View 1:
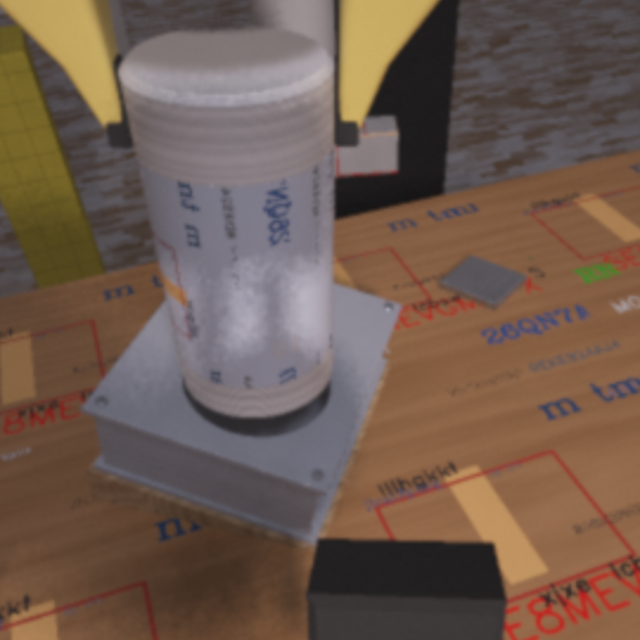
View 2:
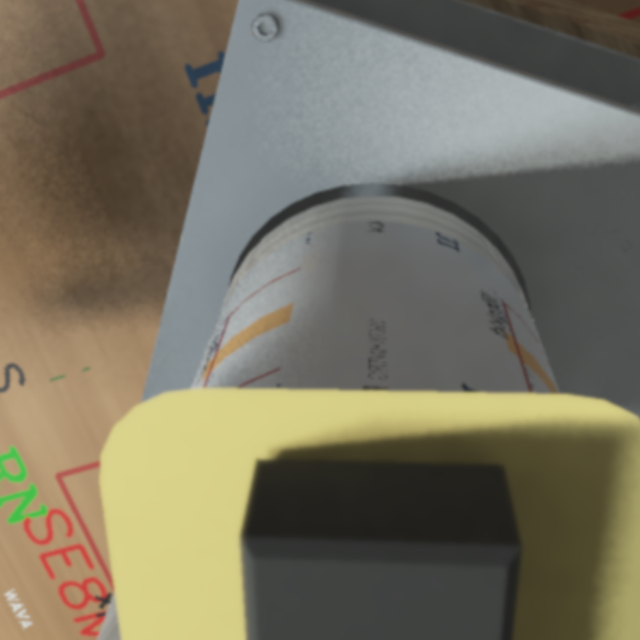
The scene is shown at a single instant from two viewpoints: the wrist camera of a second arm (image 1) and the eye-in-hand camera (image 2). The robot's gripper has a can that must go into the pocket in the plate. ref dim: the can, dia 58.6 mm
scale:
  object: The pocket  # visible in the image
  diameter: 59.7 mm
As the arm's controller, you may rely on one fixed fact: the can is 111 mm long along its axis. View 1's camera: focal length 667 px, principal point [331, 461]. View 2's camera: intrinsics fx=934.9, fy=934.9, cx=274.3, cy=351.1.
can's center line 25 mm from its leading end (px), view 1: [253, 316]
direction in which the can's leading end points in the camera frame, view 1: [0.00, 0.66, 0.75]
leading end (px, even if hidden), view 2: [372, 340]
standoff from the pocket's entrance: 6 mm

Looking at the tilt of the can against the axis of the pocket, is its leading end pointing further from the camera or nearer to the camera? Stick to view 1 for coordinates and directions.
nearer

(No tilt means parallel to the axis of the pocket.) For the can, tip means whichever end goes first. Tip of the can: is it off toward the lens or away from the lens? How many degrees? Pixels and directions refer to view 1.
Toward the lens, 4°
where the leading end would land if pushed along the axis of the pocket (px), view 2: [374, 323]
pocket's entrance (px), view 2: [374, 323]
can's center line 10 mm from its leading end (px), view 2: [371, 363]
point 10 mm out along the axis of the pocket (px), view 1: [259, 361]
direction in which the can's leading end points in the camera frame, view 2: [0.10, -0.44, 0.89]
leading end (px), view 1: [258, 369]
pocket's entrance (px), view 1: [257, 379]
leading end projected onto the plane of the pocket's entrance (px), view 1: [257, 380]
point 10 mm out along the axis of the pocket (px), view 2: [371, 351]
